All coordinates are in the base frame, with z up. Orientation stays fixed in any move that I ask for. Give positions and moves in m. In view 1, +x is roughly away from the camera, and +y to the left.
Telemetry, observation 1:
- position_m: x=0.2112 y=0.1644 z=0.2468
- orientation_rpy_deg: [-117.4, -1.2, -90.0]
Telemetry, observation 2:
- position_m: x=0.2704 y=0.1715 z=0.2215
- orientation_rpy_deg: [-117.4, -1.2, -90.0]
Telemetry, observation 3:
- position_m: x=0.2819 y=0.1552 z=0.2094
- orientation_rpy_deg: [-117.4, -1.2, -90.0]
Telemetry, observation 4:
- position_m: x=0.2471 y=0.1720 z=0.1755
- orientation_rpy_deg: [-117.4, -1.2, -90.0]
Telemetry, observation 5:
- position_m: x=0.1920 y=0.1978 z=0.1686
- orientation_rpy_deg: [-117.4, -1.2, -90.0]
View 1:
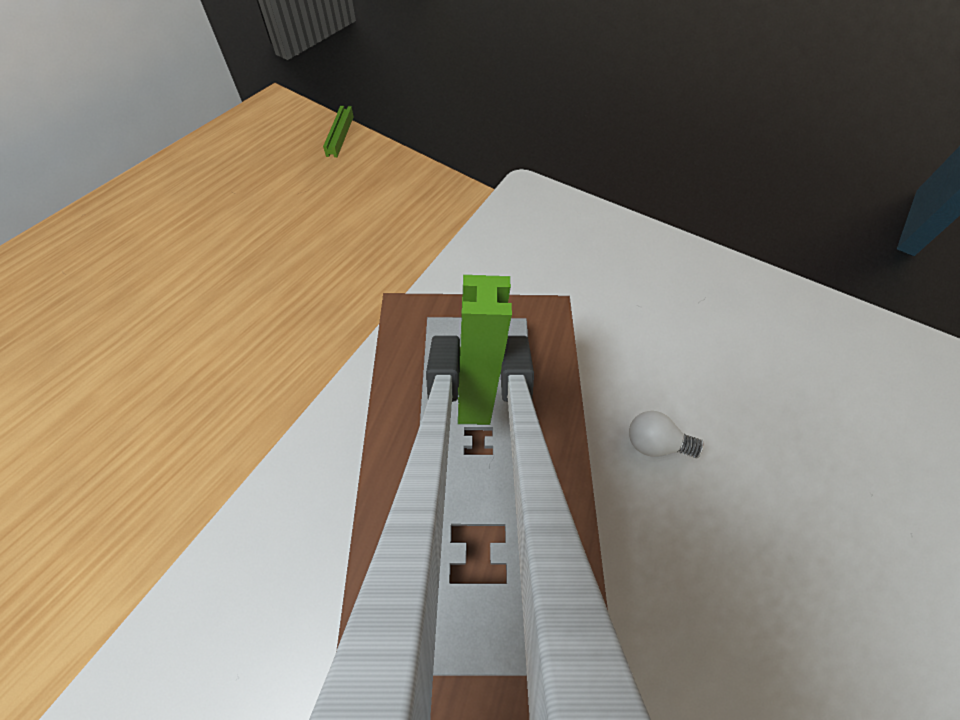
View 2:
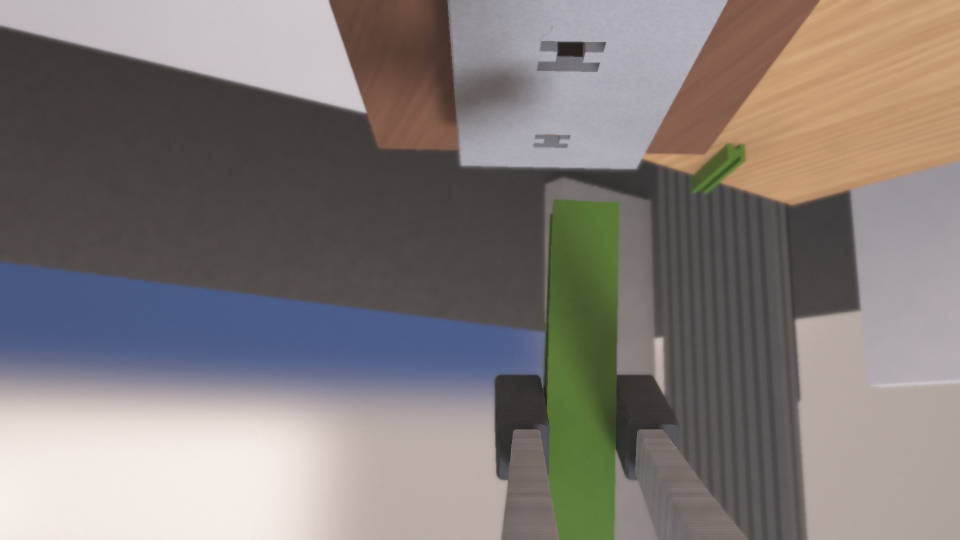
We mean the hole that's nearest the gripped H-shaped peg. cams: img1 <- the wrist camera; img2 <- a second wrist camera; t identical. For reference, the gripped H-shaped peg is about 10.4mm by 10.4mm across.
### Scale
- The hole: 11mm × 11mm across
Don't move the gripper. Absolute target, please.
x=0.1920 y=0.1978 z=0.1686

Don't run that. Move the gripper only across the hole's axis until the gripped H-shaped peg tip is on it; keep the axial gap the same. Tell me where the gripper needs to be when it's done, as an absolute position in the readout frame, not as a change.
x=0.1926 y=0.1959 z=0.1686

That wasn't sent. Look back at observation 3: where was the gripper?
x=0.2819 y=0.1552 z=0.2094
